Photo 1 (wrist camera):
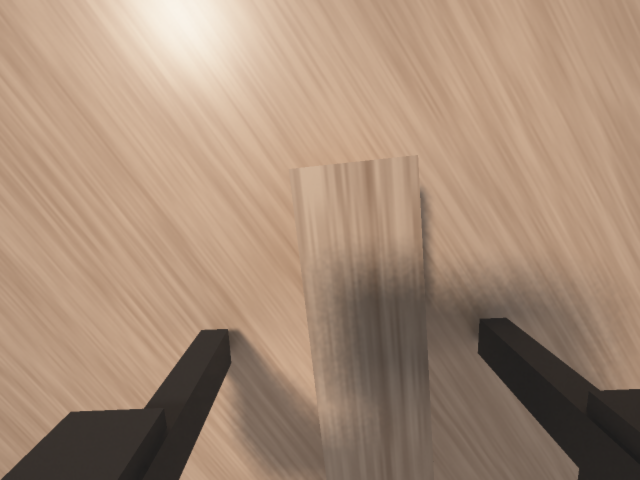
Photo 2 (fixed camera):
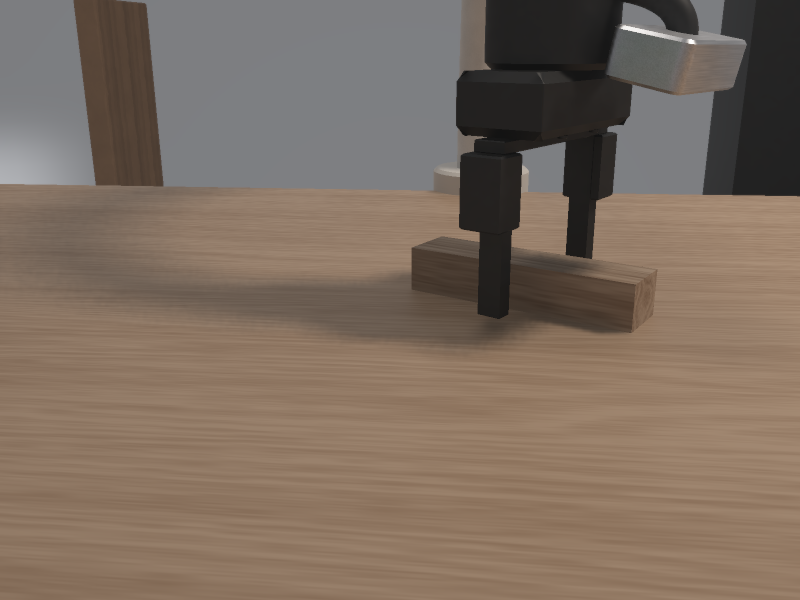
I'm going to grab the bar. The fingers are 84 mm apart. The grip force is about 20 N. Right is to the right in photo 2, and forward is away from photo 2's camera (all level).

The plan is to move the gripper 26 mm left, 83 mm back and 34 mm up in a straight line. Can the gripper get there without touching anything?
No.
